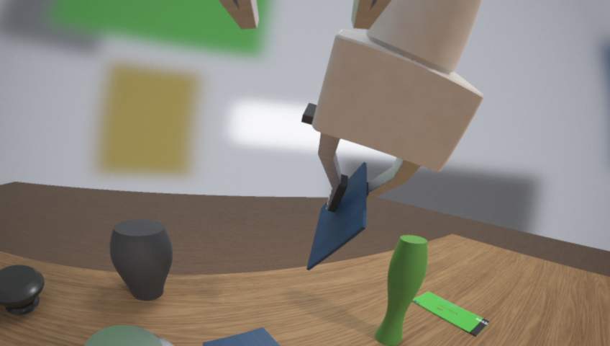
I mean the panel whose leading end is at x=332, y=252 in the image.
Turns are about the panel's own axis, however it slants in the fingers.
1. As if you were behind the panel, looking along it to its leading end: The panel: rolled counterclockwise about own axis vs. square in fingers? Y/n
yes
